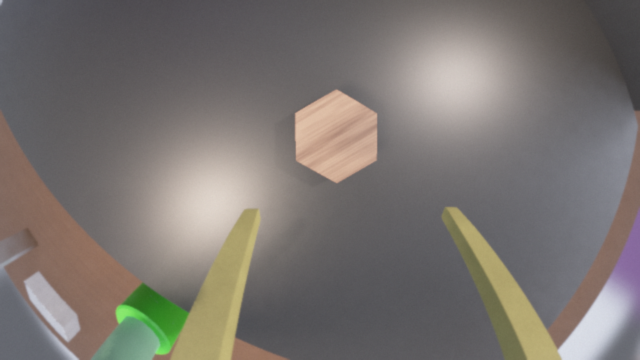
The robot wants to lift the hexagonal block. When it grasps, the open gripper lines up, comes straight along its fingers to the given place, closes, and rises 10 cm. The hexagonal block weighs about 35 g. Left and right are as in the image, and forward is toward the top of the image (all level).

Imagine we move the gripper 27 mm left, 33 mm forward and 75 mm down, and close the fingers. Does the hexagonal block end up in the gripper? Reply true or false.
false

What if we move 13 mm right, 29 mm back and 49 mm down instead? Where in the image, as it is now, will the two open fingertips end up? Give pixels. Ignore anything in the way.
(299, 229) and (420, 226)

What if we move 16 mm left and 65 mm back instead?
(245, 320) and (394, 319)

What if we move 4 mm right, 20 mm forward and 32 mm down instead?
(278, 157) and (425, 159)

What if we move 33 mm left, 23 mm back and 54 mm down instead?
(232, 216) and (354, 218)

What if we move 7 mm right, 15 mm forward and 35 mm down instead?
(285, 165) and (427, 167)

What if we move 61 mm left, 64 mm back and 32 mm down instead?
(195, 279) and (312, 289)

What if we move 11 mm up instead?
(253, 222) and (454, 219)
